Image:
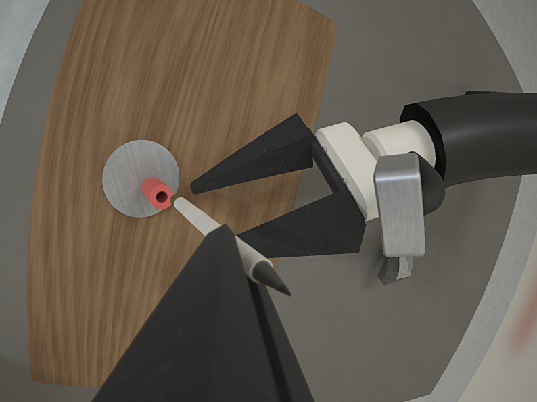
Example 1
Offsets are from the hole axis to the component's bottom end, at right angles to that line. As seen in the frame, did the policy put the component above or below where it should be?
Above
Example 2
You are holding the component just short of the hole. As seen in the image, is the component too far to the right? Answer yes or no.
Yes
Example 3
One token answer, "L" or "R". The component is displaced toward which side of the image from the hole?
R
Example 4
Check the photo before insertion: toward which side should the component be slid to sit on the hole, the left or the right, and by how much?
The left, 5.0 mm
